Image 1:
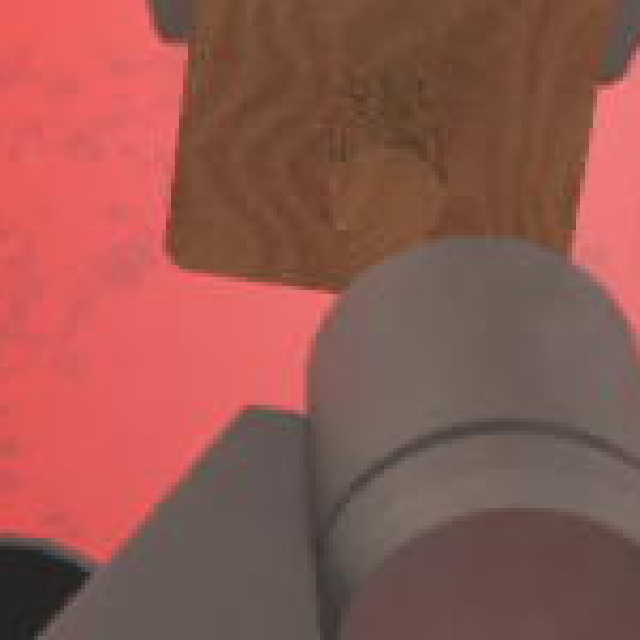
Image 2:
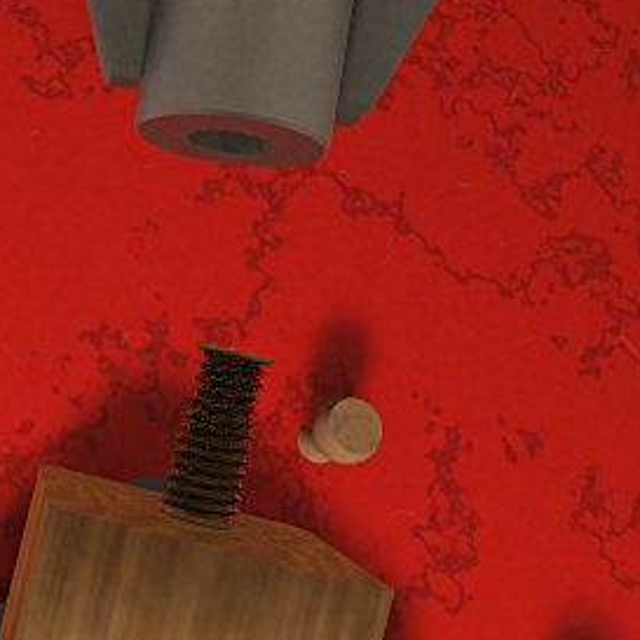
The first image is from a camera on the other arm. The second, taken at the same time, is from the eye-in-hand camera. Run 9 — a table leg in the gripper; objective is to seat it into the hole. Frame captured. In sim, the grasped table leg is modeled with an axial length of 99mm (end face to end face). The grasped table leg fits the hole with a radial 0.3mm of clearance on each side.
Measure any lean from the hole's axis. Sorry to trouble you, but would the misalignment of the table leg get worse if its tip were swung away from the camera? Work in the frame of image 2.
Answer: No
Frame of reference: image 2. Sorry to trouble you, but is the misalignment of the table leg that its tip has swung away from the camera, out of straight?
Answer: No
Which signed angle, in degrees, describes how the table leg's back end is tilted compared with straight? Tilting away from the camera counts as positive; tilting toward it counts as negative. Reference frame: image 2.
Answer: +4°
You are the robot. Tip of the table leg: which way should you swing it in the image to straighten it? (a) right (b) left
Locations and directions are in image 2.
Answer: b
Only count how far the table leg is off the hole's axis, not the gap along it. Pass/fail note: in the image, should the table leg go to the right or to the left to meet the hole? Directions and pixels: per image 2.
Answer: To the left
